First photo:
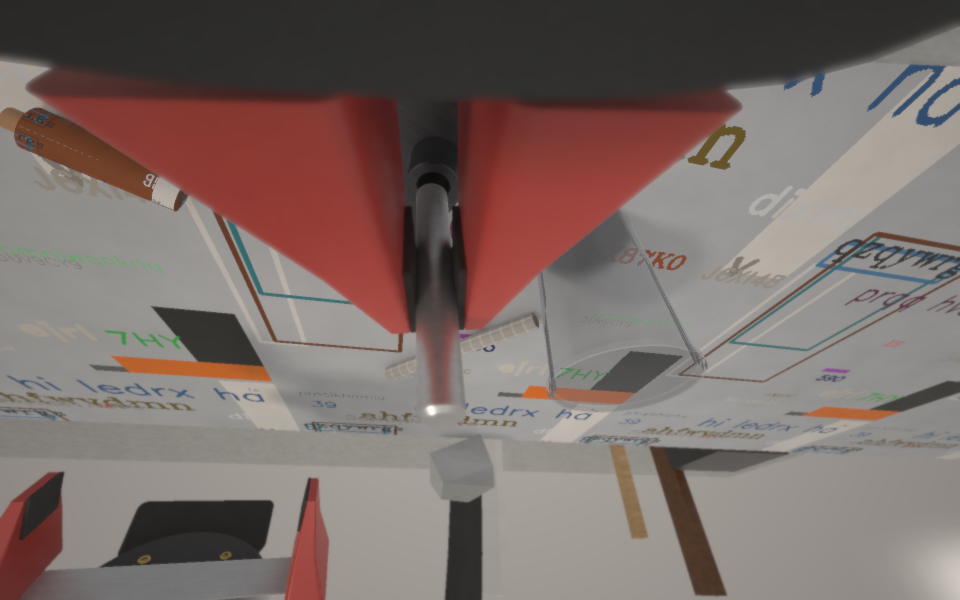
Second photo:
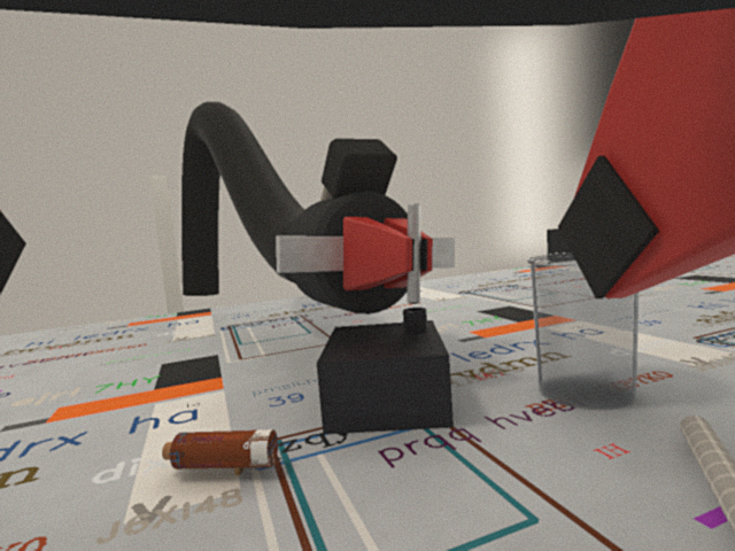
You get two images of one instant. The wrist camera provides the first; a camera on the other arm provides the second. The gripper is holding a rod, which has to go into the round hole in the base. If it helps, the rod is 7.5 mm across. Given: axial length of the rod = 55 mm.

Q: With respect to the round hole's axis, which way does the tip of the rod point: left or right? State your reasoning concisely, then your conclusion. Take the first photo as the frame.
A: Tip at x=431, y=195
50 mm back along its center line: x=440, y=386
If it were straight, that would be at x=411, y=387
The difference has a component of 28.7 px right
At about 6.49 px/mm, that's 28.7 / 6.49 = 4.4 mm
Its back end leans asin(4.4 / 50) = 5° that way, so its tip points left
=> left

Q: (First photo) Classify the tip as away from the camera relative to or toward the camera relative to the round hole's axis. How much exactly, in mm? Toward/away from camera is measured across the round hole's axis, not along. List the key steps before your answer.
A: The first photo: tip at x=431, y=195, round hole at x=433, y=187
The second photo: tip at x=413, y=303, round hole at x=414, y=309
Let g be the gap along the axis, d the offset away from the first photo's camera, and s the offset to the right in the first photo
s ≈ -0.2 mm
In the first photo it looks 1.8 mm out along the axis: 0.56 g + 0.83 d = 1.8
In the second photo it looks 3.4 mm out along the axis: 0.98 g - 0.17 d + 0.09 s = 3.4
Solving: g = 3.5 mm, d = -0.2 mm
=> toward, 0.2 mm

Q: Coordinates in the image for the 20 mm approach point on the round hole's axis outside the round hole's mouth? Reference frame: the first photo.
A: x=427, y=241

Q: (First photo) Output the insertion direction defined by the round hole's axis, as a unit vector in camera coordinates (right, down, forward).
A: [-0.02, -0.78, 0.62]

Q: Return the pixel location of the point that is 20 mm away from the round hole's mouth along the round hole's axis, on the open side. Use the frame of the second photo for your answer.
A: x=412, y=274

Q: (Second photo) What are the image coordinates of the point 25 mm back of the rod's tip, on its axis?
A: x=413, y=258

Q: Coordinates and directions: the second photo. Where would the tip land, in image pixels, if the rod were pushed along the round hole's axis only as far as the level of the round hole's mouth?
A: x=414, y=309

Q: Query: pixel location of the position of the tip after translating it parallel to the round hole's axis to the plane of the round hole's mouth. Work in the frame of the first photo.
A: x=432, y=186
